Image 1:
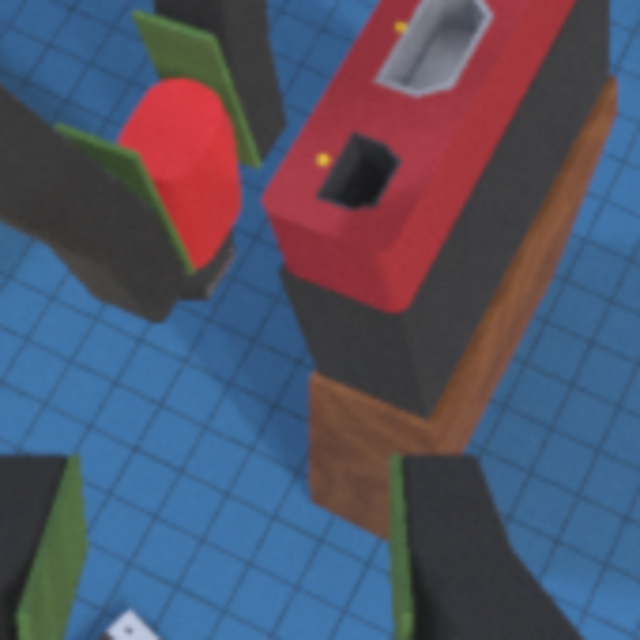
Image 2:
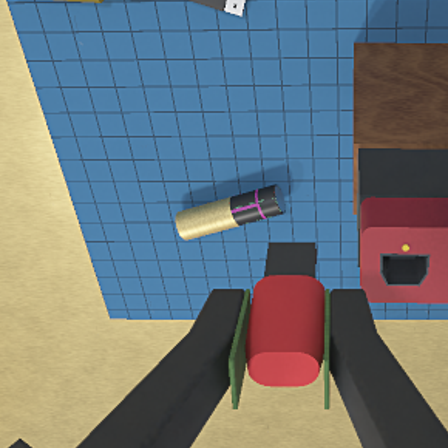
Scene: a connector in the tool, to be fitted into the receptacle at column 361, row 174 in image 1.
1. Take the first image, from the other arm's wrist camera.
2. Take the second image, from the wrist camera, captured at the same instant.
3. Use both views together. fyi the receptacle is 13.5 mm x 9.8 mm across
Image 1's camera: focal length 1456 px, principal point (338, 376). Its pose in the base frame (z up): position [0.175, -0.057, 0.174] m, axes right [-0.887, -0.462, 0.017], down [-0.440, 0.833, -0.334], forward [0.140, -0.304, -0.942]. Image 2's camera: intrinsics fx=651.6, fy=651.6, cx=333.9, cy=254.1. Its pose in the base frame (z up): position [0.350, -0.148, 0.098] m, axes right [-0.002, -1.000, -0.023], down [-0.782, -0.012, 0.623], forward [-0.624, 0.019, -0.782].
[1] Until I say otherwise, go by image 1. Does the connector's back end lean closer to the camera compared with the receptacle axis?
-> yes
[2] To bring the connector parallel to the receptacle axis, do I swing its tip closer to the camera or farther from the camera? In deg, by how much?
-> closer, 6 degrees
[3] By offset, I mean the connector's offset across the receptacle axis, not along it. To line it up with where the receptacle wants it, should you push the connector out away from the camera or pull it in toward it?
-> Push out
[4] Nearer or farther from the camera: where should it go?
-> farther
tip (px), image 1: (197, 266)
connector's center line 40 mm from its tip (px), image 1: (172, 140)
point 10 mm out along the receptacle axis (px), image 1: (353, 142)
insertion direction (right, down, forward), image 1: [0.15, 0.41, 0.90]
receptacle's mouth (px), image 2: (404, 270)
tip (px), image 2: (293, 255)
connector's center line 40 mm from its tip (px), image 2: (284, 360)
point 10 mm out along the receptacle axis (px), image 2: (406, 286)
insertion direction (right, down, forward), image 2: [0.02, -0.46, 0.89]
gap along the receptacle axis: 13 mm
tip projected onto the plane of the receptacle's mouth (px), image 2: (296, 234)
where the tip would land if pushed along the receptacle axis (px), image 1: (215, 303)
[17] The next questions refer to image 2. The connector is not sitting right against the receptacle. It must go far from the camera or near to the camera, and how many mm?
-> Far from the camera, by 12 mm.
